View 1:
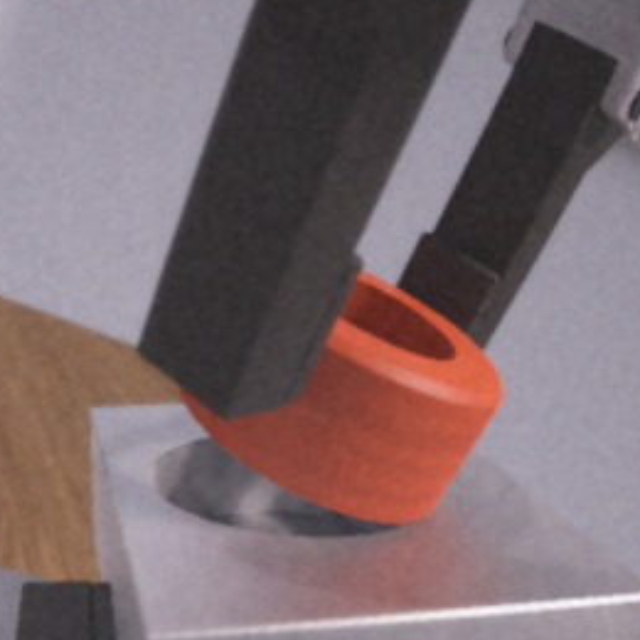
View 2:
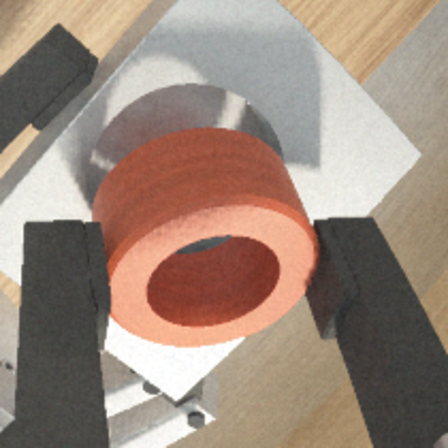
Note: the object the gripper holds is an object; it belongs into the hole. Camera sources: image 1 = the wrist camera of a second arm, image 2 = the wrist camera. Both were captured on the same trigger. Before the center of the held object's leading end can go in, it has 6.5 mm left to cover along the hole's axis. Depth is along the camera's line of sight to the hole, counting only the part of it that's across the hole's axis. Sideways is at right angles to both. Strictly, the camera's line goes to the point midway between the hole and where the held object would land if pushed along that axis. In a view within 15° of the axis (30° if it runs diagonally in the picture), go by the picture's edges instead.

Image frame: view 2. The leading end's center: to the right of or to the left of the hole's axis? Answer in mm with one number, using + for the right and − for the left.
-1.2
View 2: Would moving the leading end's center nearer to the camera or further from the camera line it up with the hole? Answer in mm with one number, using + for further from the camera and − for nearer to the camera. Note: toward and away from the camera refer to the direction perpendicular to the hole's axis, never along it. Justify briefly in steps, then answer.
View 2: leading end at (193, 210), hole at (188, 184)
View 1: leading end at (312, 427), hole at (293, 476)
Let g be the gap along the axis, d the offset away from view 2's camera, and s the offset to the right in view 2
s ≈ -1.2 mm
In view 2 it looks 4.0 mm out along the axis: 0.35 g + 0.94 d + 0.01 s = 4.0
In view 1 it looks 5.6 mm out along the axis: 0.94 g - 0.02 d + 0.34 s = 5.6
Solving: g = 6.4 mm, d = 1.9 mm
Final answer: -1.9
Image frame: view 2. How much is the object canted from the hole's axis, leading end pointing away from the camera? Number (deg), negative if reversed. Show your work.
If it were straight, the object would be seen about 23° from end-on
It's seen about 45° from end-on
Its tail end leans 45 - 23 = 22° further from the camera, so its leading end points nearer to the camera
Final answer: -22
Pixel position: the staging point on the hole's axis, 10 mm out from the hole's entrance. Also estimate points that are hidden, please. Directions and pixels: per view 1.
(298, 392)
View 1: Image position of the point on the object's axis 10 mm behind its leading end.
(351, 351)
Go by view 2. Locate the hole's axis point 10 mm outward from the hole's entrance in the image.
(199, 204)
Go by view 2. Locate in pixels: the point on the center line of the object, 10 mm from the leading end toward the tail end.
(206, 256)
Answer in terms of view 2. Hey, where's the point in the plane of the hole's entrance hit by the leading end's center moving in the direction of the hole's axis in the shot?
(186, 197)
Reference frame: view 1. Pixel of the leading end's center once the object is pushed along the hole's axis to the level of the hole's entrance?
(308, 481)
